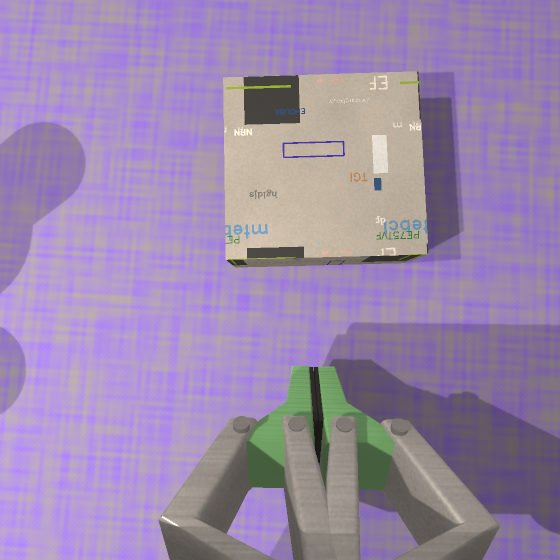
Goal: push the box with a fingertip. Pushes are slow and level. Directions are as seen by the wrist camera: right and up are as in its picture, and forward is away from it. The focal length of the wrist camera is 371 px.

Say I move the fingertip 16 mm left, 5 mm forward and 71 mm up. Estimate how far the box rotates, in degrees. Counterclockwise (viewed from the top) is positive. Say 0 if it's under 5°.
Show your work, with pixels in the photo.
The push goes from (312, 388) to (266, 191).
In the photo, it goes mostly up.
The center of mass is at (320, 176).
The push's line passes left of the center of mass.
Pushing up, left of the center of mass, turns it clockwise.
Answer: -26
